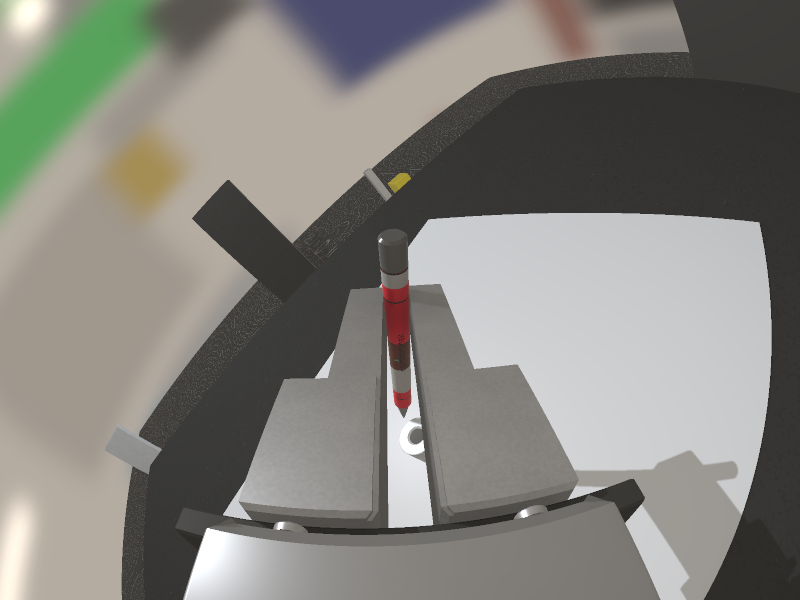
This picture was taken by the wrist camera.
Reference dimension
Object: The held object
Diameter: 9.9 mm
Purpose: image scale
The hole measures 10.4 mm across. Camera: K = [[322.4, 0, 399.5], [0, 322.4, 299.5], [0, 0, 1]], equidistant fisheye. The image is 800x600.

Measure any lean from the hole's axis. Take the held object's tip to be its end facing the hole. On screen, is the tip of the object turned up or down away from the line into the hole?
down
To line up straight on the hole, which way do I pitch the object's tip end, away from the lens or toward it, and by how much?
Toward the lens, 26°
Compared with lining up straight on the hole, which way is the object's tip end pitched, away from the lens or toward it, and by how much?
Away from the lens, 26°
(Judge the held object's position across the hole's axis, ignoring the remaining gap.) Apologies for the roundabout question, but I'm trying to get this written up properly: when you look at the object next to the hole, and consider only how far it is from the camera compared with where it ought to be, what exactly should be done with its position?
Move it closer to the camera
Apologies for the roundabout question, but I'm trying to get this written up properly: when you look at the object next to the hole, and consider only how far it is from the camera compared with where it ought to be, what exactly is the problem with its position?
It's too far from the camera
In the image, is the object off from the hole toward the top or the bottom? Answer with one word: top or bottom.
top
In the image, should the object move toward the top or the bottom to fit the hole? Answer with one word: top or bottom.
bottom
